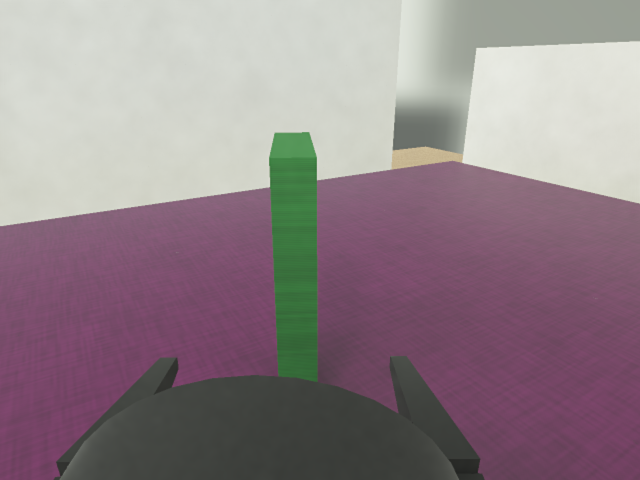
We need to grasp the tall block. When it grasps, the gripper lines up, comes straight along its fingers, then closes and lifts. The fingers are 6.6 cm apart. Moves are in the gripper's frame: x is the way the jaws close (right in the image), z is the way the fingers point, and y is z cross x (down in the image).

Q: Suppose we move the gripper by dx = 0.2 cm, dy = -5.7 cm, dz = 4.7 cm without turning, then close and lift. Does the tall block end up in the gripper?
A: Yes

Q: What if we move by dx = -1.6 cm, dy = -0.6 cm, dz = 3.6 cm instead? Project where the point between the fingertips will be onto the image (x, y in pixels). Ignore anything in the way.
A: (249, 290)

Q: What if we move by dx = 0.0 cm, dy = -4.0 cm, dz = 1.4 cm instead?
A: (283, 224)

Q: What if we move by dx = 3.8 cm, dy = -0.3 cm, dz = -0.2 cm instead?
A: (408, 358)

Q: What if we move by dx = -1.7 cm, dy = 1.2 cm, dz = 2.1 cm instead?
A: (243, 352)

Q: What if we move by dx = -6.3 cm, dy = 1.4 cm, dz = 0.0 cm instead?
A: (90, 398)

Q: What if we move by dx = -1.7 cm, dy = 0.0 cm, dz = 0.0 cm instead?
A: (231, 362)

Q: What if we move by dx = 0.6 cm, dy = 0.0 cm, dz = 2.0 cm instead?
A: (304, 326)
